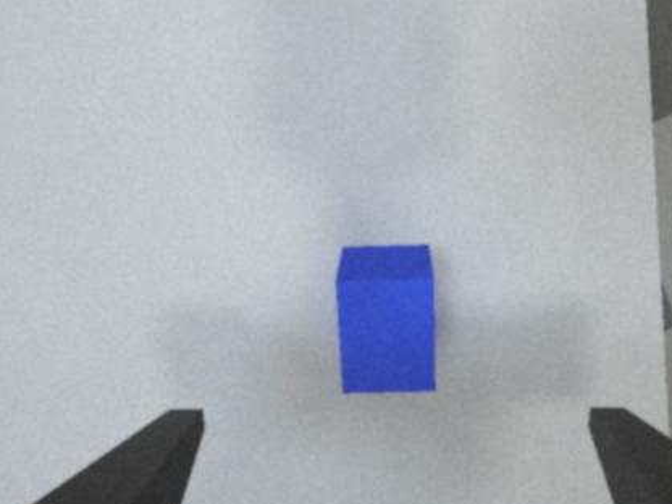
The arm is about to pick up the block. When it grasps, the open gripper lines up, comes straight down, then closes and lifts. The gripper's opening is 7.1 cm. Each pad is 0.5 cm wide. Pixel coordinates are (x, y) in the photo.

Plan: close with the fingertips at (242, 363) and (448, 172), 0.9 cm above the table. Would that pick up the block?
No.
